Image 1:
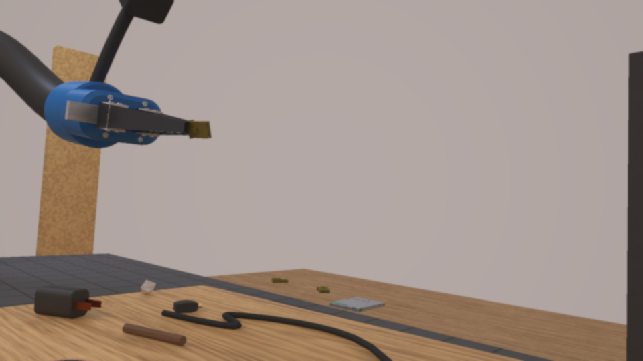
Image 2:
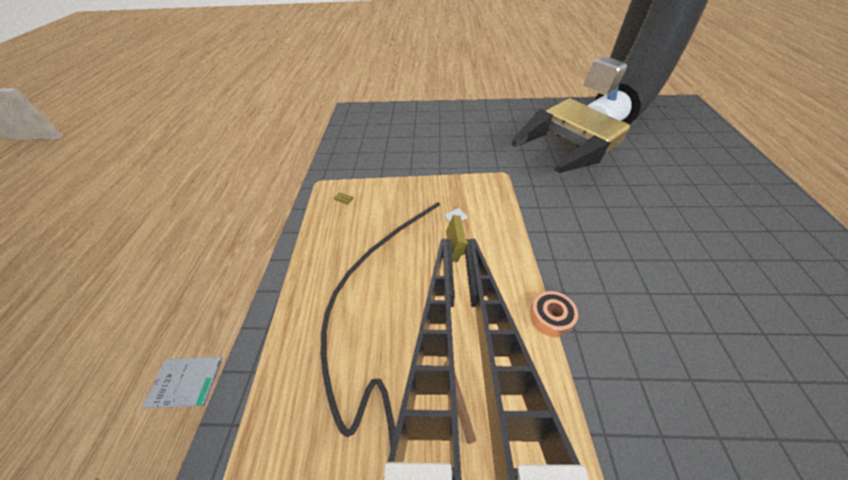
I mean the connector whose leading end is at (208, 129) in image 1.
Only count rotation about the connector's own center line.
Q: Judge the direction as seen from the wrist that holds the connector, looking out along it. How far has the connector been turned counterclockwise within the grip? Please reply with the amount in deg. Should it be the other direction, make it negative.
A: -17
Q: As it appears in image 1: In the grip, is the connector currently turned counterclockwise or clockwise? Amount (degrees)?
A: counterclockwise, 17 deg
